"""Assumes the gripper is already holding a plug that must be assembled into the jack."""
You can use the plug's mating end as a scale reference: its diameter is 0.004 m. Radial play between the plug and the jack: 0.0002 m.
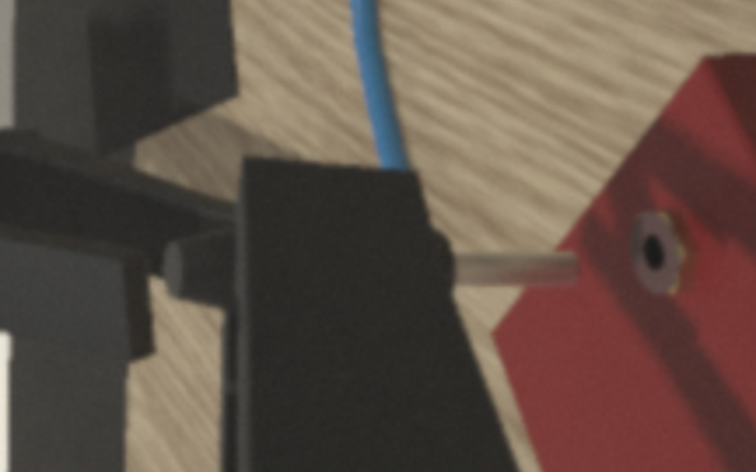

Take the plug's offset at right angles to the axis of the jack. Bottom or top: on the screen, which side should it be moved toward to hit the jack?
top

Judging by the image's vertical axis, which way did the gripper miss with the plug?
Down

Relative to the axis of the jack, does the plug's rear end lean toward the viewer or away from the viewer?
Toward

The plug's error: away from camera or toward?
Away from the camera.

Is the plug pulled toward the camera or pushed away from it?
pushed

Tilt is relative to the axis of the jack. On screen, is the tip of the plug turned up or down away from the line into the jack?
down
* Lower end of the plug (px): [573, 268]
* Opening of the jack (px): [654, 252]
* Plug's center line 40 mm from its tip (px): [254, 269]
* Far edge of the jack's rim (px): [643, 253]
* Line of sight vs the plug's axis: 56.4°
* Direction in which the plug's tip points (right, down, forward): [0.94, 0.06, 0.33]
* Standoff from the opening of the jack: 8 mm
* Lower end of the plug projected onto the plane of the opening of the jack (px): [633, 262]
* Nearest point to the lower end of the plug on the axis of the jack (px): [593, 258]
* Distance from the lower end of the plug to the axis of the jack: 5 mm
